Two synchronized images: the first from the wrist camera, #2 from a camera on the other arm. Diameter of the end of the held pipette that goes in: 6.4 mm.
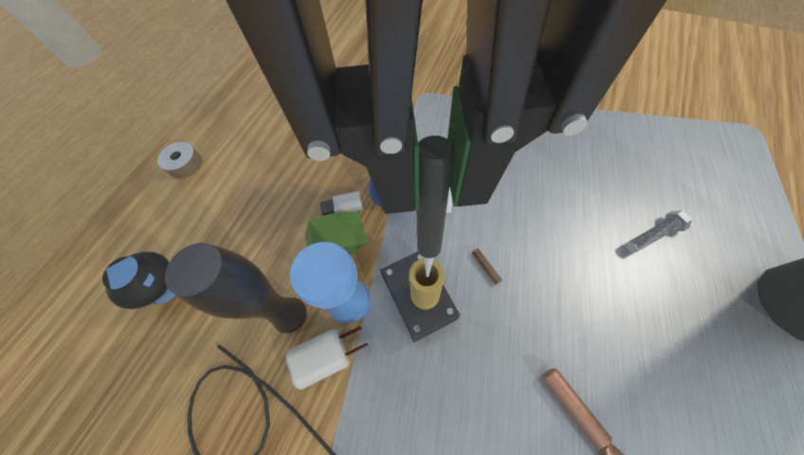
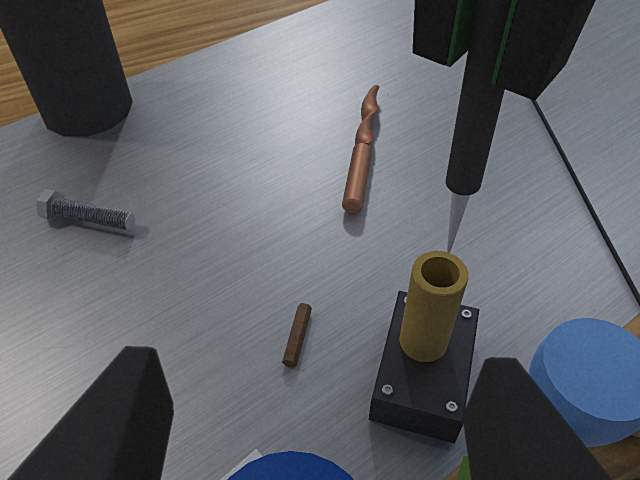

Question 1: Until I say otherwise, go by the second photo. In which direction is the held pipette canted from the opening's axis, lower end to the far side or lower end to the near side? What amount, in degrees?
3° to the far side
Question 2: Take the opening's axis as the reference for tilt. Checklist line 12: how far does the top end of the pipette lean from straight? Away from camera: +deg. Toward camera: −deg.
-3°
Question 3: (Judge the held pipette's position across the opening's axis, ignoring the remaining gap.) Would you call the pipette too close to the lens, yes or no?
No
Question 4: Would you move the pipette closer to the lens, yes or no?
Yes
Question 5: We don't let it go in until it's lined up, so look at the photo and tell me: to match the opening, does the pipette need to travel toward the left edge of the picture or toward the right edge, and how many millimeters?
Toward the left edge, 1.2 mm
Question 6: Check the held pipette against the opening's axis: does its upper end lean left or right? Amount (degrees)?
1° left
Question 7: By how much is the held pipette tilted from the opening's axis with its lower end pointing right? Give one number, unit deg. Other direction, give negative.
1
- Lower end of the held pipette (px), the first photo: (427, 275)
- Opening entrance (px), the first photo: (426, 274)
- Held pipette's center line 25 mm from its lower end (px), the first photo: (428, 257)
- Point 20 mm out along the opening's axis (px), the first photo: (427, 263)
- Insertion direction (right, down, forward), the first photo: [0.05, 0.43, 0.90]
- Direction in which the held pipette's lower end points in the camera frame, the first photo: [0.05, 0.49, 0.87]
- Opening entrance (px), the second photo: (440, 271)
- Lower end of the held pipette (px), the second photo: (448, 251)
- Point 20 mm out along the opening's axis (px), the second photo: (448, 236)
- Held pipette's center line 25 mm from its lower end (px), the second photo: (458, 206)
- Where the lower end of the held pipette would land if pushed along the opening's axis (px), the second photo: (445, 266)
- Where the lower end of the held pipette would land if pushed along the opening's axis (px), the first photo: (427, 280)
